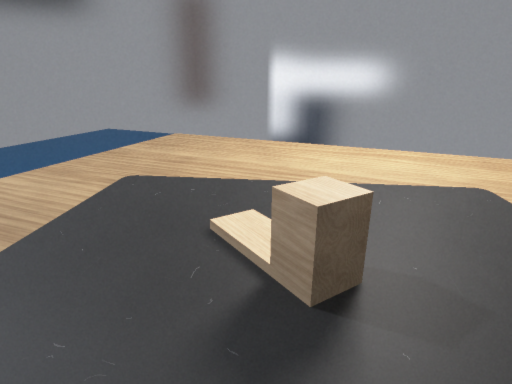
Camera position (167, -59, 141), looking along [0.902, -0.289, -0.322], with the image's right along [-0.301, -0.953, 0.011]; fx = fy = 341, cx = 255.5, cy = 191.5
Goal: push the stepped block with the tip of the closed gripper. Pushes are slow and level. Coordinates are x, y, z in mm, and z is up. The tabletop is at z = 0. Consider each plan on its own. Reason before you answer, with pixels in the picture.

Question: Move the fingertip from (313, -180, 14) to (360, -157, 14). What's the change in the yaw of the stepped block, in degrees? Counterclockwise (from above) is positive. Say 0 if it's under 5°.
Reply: Center of mass: (302, 236)
Path: (370, 296) to (303, 263)
Looking along the push, its line passes 12 mm left of the center of mass.
Pushing on the left turns it clockwise.
Answer: -12

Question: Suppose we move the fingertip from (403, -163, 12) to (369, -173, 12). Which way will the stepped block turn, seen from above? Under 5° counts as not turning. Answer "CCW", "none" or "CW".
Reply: Center of mass: (302, 236)
Path: (288, 239) to (318, 257)
Looking along the push, its line passes 8 mm left of the center of mass.
Pushing on the left turns it clockwise.
Answer: CW
